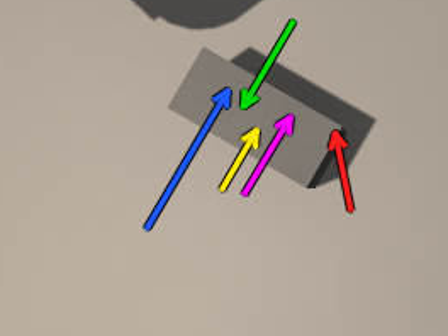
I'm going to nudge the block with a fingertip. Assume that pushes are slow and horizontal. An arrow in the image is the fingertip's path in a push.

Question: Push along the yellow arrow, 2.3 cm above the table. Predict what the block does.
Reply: It slides along with almost no turn.
